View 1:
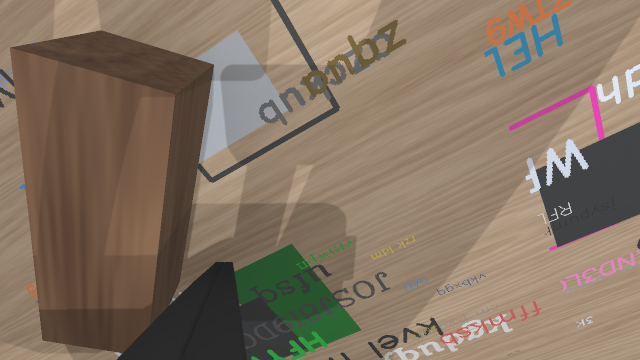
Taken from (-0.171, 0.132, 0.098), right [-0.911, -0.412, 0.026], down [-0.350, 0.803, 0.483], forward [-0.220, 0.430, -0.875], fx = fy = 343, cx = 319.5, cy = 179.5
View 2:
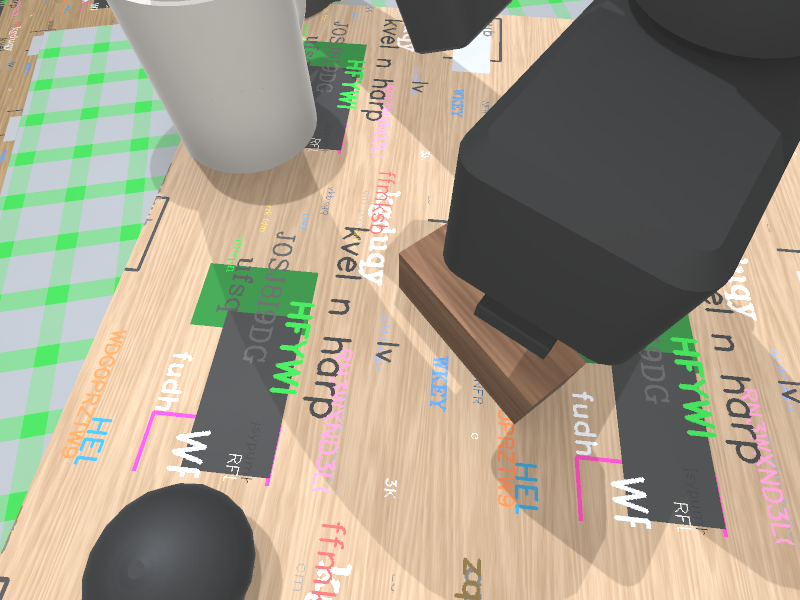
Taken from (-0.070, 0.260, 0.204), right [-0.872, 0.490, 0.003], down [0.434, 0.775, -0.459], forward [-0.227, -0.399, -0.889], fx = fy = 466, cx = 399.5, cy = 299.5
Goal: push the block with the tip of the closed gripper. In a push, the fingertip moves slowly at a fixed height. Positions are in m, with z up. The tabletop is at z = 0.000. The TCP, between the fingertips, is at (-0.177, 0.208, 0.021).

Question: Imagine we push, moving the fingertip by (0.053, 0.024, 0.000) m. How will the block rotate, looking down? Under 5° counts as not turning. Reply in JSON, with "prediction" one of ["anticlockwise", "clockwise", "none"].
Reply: {"prediction": "clockwise"}
